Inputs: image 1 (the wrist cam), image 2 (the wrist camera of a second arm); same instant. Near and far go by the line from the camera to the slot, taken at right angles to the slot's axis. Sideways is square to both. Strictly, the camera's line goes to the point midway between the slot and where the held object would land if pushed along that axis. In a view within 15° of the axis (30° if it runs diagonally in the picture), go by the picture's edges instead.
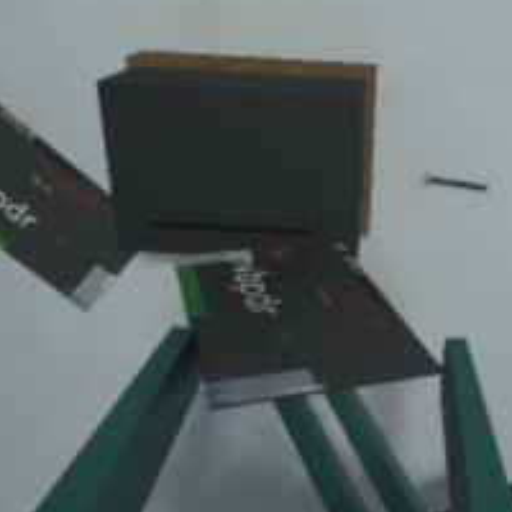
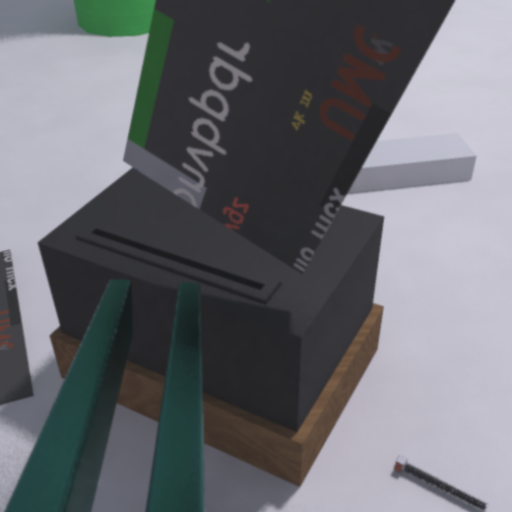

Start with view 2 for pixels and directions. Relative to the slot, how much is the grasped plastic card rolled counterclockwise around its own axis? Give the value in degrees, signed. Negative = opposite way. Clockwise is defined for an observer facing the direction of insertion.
0.7

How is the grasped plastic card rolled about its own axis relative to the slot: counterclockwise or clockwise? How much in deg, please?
counterclockwise, 0.7 degrees

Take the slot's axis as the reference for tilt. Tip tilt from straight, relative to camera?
12.3° away from the camera.

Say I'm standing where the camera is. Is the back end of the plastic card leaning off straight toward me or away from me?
Toward

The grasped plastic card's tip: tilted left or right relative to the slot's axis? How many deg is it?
left, 16.6 degrees

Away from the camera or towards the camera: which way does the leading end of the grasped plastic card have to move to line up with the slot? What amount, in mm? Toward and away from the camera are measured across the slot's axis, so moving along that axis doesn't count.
away, 8 mm

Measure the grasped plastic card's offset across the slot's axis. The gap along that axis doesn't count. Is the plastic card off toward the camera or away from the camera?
toward the camera

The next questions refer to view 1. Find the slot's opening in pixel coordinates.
[230, 228]

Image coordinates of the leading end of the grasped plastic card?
[260, 249]

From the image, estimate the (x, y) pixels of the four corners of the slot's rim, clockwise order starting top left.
[148, 220], [311, 229], [311, 236], [149, 227]

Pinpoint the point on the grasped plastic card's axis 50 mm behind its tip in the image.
[295, 318]

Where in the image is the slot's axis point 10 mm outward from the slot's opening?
[223, 238]

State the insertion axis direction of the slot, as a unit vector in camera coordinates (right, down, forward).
[0.02, -0.47, 0.88]

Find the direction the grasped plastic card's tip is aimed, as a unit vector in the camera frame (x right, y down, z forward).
[-0.33, -0.46, 0.82]

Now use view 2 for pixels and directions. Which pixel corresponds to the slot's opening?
[172, 257]

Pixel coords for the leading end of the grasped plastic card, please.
[210, 215]

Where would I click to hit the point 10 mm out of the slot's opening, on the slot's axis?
[169, 227]

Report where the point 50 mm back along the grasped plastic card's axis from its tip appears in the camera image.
[274, 40]

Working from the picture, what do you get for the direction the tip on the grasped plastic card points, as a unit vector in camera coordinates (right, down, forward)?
[-0.26, 0.61, 0.75]

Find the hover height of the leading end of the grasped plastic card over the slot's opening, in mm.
18 mm

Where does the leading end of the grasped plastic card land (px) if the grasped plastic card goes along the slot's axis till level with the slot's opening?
[214, 271]

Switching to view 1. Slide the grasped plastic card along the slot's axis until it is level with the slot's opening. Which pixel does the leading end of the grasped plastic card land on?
[269, 230]
